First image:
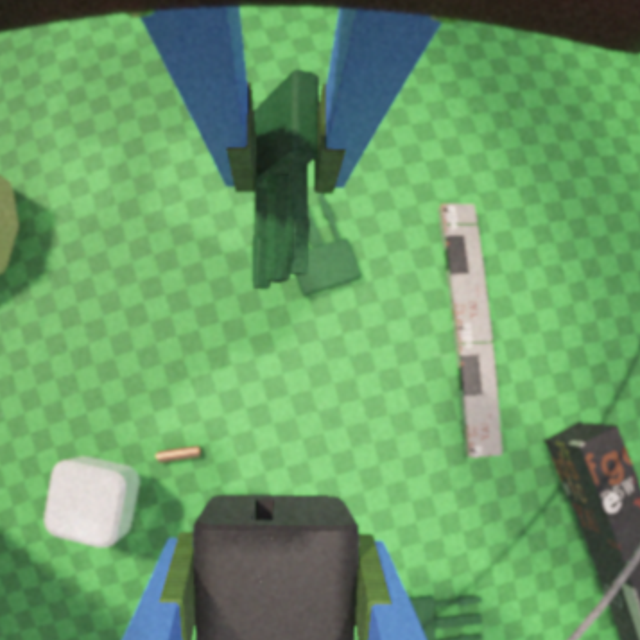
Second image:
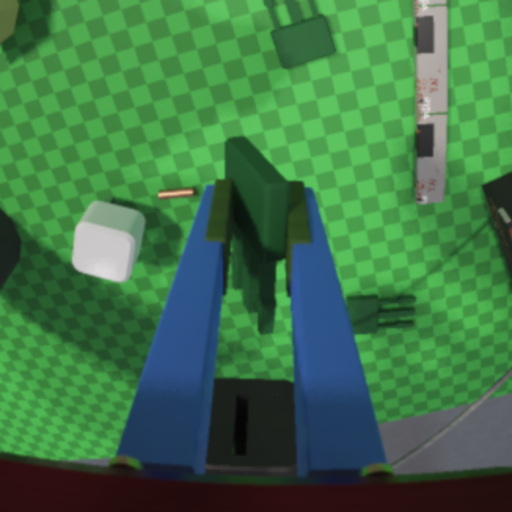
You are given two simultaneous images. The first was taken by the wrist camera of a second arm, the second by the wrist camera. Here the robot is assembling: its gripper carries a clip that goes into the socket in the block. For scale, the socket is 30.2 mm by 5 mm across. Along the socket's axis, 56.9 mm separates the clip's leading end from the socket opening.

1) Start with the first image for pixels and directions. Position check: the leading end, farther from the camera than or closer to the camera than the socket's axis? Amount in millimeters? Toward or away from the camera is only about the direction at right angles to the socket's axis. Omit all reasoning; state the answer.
farther, 1 mm
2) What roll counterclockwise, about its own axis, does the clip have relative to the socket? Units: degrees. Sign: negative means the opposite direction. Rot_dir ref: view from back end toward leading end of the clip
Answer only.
22
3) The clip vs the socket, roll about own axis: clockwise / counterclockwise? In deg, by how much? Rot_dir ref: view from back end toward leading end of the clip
counterclockwise, 22 deg
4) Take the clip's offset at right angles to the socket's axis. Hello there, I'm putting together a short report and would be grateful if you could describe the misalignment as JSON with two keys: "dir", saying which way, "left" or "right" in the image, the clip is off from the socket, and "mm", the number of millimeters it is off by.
{"dir": "right", "mm": 3}
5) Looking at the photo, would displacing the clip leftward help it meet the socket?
Yes
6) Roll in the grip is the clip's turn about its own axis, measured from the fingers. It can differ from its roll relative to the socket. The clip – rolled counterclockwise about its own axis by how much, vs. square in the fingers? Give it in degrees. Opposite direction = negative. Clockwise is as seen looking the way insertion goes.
22
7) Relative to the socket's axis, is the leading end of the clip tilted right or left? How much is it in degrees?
0 deg
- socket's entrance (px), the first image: (263, 508)
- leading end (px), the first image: (278, 281)
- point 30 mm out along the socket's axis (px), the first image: (264, 388)
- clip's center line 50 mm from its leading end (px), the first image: (280, 99)
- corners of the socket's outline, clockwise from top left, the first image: (255, 499), (274, 499), (273, 520), (251, 520)
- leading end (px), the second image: (251, 308)
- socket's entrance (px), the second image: (240, 423)
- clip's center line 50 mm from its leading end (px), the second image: (255, 162)
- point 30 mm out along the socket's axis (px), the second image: (241, 369)
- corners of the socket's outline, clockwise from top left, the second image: (236, 394), (248, 394), (246, 455), (232, 455)
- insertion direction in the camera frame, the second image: [-0.02, 0.89, 0.47]
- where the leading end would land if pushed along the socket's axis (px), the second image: (249, 422)
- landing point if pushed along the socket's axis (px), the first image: (275, 508)
